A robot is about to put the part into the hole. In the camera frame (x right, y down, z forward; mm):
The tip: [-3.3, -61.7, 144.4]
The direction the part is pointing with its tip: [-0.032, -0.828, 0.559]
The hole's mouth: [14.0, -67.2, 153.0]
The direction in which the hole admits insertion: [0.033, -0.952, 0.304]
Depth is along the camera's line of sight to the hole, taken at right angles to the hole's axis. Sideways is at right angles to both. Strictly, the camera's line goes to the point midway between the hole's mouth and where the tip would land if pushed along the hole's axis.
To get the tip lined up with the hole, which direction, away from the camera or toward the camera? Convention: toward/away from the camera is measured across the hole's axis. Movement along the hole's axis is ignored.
away
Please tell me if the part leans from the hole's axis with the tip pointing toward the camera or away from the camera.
away
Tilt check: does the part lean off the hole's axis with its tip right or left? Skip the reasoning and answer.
left
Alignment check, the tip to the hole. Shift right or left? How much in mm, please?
right, 16.8 mm
